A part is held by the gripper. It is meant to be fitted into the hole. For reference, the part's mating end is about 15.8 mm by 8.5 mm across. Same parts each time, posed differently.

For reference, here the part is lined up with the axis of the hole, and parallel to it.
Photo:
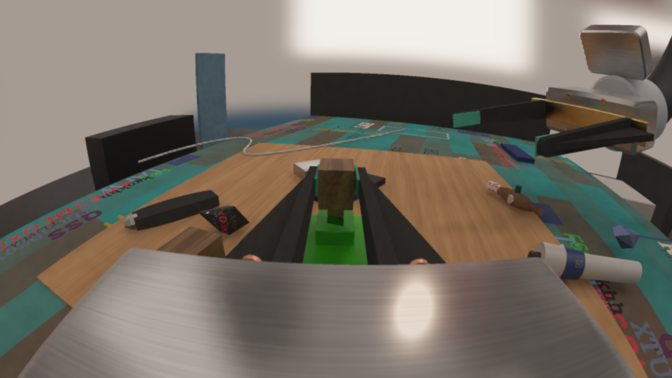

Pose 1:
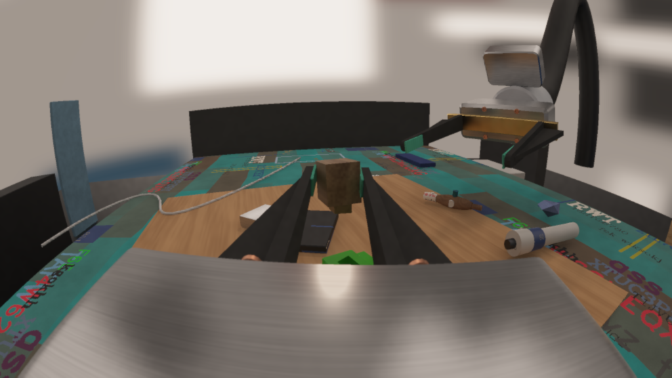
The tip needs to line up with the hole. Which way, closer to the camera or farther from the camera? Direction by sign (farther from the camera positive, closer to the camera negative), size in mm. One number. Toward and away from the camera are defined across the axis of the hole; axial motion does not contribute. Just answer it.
-7.9

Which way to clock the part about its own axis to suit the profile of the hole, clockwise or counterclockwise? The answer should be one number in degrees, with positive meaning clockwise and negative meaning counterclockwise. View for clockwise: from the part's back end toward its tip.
-11.6

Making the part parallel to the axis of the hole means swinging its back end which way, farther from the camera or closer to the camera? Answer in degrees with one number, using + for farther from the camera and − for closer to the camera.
-5.0

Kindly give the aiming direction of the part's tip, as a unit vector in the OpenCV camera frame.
[0.06, 0.98, 0.20]

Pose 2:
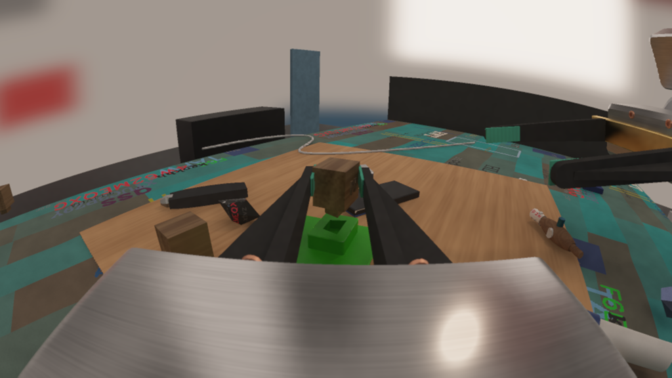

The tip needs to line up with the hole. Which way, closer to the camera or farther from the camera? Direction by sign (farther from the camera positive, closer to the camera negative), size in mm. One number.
-2.4

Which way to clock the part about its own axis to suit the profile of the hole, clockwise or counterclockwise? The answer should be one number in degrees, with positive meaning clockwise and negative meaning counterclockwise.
-3.6

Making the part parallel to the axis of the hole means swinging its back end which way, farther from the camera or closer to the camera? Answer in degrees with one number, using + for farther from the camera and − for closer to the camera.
0.0

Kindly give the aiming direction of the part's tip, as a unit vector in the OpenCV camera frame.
[-0.02, 0.93, 0.37]

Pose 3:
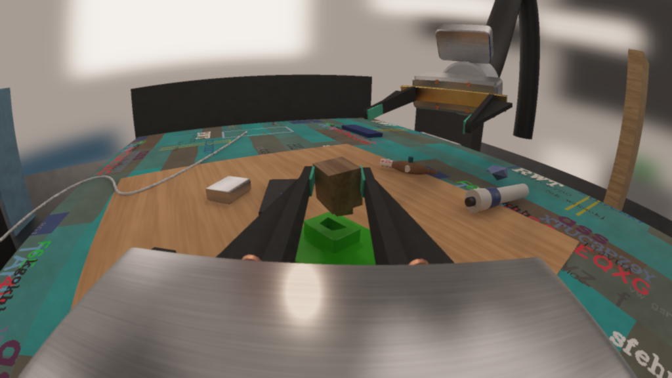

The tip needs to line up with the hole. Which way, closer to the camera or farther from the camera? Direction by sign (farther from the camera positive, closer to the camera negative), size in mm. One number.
1.8

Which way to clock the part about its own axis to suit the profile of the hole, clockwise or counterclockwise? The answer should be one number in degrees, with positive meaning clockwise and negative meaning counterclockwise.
-16.7

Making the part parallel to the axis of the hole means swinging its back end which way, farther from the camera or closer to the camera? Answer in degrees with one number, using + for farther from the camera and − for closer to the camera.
3.9

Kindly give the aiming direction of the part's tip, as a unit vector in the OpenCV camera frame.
[0.08, 0.90, 0.43]

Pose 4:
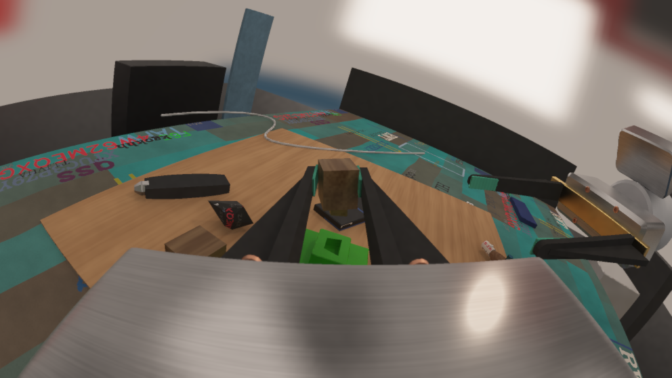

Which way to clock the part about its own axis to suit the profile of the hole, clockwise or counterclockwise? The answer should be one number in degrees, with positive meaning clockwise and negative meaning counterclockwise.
18.0

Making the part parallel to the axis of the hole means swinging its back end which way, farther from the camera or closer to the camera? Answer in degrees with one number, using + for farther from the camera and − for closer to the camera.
-1.3

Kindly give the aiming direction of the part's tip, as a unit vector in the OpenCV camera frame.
[-0.02, 0.93, 0.37]

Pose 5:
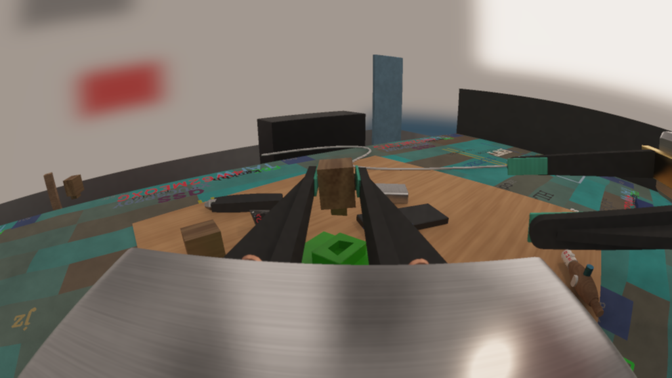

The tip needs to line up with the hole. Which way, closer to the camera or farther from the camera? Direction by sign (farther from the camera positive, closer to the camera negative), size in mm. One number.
0.2

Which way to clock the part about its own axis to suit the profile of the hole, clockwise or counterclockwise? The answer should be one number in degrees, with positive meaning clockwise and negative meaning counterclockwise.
35.9

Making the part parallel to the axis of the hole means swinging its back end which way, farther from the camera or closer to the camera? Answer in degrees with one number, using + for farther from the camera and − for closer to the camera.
-2.0

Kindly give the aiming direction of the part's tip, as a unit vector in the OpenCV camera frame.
[0.08, 0.94, 0.32]

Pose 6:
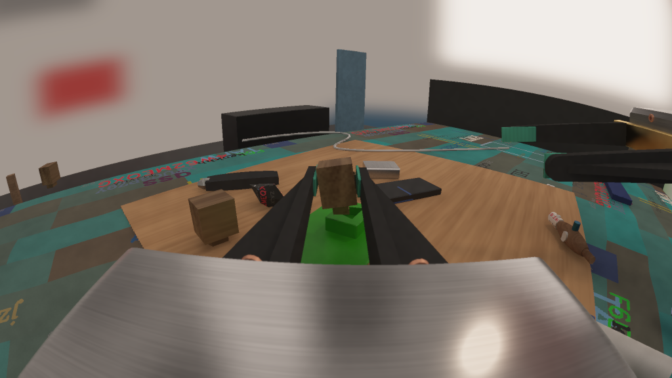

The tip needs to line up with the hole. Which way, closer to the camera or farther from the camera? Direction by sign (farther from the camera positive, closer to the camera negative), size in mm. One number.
14.3

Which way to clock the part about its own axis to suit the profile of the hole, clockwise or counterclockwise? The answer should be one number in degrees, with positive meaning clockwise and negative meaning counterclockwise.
28.2

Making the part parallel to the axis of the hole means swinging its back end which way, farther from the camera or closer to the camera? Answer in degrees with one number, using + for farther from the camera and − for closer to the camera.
-5.8

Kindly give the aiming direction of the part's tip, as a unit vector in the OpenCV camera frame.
[0.14, 0.96, 0.26]

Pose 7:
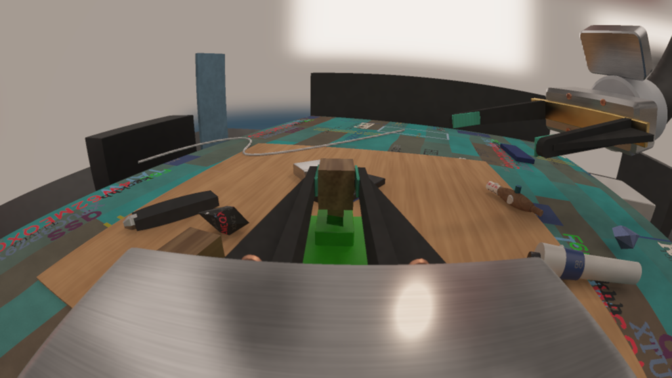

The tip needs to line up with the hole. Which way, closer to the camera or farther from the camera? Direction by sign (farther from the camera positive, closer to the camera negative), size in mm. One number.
0.0

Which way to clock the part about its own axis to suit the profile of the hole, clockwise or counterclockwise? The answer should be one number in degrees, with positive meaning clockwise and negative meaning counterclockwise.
0.0

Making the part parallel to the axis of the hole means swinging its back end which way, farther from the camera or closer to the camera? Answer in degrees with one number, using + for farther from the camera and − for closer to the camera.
-0.1

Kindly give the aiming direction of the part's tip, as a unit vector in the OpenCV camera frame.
[-0.02, 0.93, 0.37]
